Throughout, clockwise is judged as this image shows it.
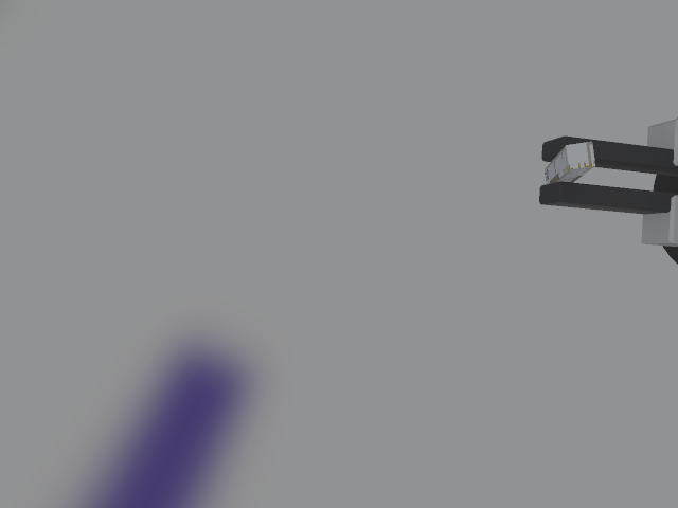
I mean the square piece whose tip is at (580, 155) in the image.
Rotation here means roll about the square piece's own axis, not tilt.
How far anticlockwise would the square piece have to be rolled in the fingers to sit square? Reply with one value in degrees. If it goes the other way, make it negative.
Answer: -10
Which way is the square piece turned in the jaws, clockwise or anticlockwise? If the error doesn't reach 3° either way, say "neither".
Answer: Anticlockwise
